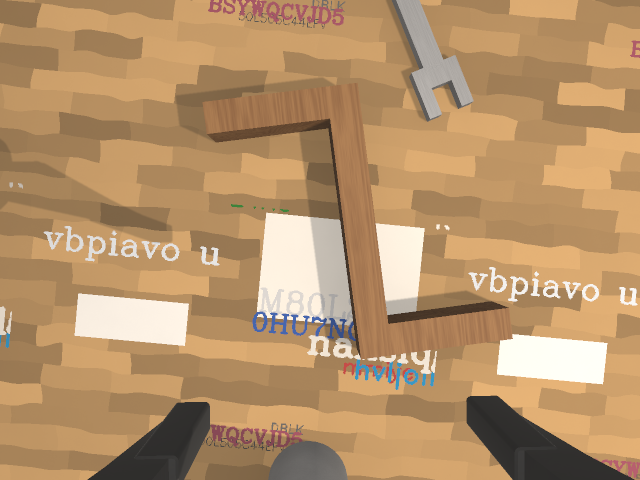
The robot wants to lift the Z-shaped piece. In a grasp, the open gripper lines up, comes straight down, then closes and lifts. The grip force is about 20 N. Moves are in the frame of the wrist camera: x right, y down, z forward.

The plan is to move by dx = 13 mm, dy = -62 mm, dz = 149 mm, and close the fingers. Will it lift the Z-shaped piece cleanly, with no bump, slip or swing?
Yes.
